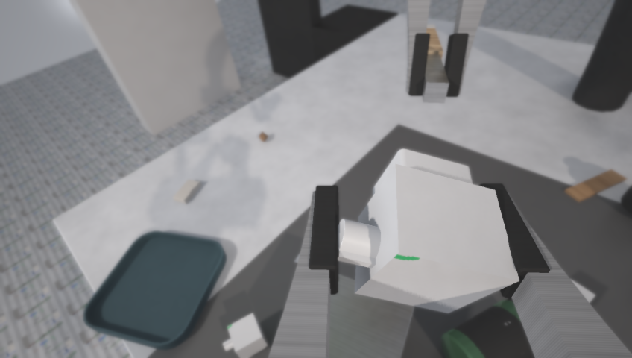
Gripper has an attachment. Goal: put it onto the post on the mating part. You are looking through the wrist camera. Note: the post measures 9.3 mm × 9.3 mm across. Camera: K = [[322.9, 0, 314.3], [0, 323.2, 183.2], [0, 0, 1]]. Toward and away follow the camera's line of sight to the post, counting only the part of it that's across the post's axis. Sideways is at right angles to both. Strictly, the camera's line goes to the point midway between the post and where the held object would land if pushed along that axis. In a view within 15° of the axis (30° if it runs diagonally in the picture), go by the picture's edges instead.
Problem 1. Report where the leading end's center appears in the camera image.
(417, 179)

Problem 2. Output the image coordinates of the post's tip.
(435, 93)

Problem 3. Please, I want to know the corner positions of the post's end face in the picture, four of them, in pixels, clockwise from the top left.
(426, 82), (449, 83), (444, 103), (422, 102)

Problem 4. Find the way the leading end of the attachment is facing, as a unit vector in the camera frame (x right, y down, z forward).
[0.12, -0.79, 0.61]

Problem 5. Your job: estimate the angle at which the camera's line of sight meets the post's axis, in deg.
25.6 degrees

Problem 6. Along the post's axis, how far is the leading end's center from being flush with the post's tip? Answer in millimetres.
65.3 mm

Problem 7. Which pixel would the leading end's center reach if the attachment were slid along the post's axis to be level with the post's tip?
(409, 85)

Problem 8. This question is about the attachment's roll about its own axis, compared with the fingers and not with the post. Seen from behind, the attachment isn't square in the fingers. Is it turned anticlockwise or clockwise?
clockwise

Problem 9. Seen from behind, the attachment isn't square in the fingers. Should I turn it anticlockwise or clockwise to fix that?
anticlockwise

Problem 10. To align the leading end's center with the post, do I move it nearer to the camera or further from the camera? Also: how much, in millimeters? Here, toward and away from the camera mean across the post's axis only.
Further, 6.4 mm

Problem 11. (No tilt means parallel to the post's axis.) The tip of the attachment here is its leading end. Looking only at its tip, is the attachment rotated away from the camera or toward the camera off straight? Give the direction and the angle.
Toward the camera, 12.1°

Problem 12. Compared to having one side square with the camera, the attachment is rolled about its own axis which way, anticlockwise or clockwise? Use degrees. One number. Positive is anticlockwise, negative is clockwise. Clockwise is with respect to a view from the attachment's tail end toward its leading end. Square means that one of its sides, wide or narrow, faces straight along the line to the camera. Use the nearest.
-30.7

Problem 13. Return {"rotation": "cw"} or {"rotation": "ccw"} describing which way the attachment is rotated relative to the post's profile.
{"rotation": "cw"}

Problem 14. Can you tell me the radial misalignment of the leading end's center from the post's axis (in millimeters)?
12.1 mm
